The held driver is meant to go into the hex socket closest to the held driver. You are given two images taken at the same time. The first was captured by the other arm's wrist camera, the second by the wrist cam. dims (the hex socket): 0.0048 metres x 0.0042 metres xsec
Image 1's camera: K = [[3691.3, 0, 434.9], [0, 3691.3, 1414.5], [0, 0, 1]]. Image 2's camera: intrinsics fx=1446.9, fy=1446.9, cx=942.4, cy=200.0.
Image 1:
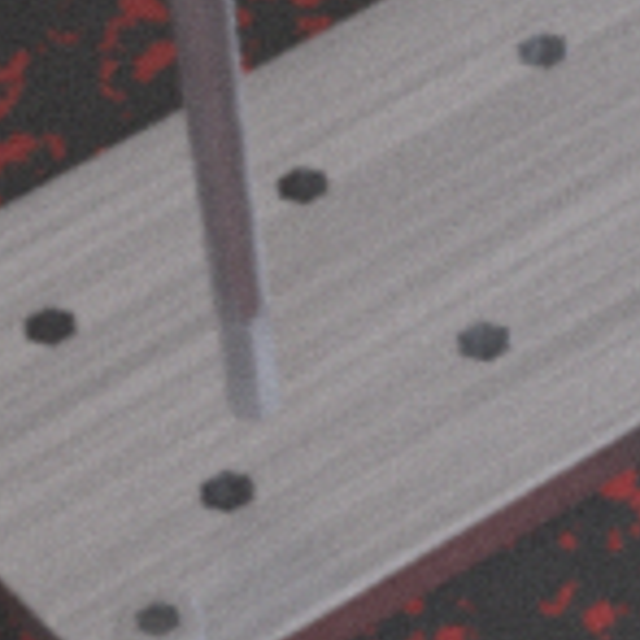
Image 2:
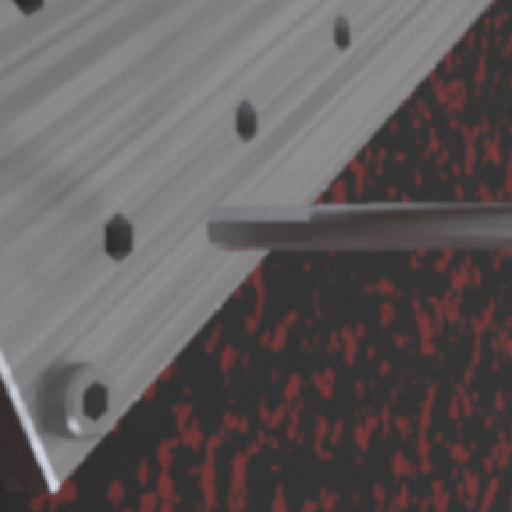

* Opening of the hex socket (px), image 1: [227, 492]
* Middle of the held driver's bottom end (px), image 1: [254, 405]
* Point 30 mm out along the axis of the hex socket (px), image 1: [179, 171]
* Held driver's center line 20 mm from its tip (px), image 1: [225, 189]
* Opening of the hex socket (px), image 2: [118, 238]
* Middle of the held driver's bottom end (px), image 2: [215, 228]
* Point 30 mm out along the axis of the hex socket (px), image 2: [440, 232]
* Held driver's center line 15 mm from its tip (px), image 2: [372, 226]
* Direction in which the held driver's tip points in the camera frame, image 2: [-1.00, 0.01, 0.06]
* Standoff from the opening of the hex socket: 7 mm
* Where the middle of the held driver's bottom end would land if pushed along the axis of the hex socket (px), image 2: [138, 229]
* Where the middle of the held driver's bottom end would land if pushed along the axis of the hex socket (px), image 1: [264, 479]
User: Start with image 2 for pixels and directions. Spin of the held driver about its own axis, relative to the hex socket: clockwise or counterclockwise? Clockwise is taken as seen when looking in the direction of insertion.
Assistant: Counterclockwise
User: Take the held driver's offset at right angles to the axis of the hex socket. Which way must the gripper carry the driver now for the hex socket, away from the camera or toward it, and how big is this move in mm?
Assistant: Toward the camera, 3 mm.
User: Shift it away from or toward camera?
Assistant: Toward
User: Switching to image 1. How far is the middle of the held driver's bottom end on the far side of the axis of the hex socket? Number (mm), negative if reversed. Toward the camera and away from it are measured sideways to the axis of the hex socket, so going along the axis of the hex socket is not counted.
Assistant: 1
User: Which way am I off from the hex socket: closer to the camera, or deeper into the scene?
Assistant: Deeper into the scene.
